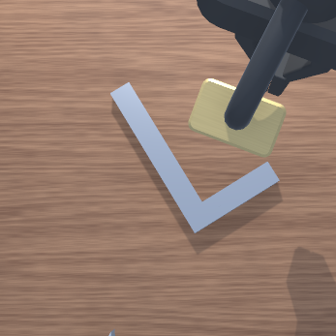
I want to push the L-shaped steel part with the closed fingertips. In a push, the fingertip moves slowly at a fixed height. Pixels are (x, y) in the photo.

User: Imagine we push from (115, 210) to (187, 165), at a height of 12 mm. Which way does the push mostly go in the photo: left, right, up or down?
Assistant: right

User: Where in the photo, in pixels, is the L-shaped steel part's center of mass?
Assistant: (186, 168)

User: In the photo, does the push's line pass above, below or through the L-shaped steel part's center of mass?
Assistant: Through it

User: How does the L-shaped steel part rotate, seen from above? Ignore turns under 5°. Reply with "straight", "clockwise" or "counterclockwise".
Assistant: straight
